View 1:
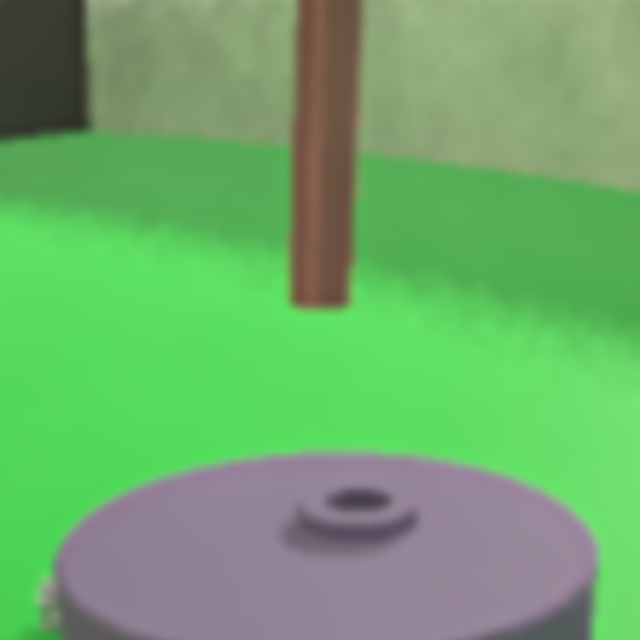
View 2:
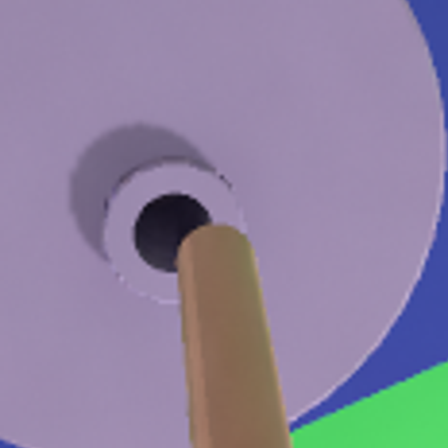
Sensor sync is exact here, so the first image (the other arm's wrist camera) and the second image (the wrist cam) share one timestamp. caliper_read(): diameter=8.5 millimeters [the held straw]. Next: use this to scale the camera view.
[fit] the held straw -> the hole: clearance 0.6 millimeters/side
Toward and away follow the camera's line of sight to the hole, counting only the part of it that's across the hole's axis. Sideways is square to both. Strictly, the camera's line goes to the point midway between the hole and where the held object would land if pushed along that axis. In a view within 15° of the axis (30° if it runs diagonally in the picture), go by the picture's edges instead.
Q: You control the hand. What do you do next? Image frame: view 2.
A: Tilt the held straw's tail end 5° right, pivoting on its tip. Shift the held straw 0.3 cm left and 0.4 cm to the far side. Then guide it straight in.
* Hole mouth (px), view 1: (358, 500)
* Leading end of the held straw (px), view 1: (320, 303)
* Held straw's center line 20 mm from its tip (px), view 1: (324, 157)
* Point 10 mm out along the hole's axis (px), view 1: (357, 433)
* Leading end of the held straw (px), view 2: (216, 262)
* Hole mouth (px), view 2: (173, 233)
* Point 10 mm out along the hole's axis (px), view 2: (182, 256)
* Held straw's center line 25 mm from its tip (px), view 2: (226, 339)
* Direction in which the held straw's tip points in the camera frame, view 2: [0.00, -0.39, 0.92]
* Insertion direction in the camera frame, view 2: [-0.08, -0.38, 0.92]
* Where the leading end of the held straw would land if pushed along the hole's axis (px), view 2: (186, 195)
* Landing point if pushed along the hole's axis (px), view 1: (324, 501)
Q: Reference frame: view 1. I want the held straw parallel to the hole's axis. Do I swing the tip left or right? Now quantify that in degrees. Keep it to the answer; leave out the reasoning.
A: 3° right
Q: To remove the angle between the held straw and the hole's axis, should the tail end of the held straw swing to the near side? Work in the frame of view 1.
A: No
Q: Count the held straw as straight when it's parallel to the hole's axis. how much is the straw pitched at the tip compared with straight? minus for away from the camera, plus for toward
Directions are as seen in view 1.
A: -4°
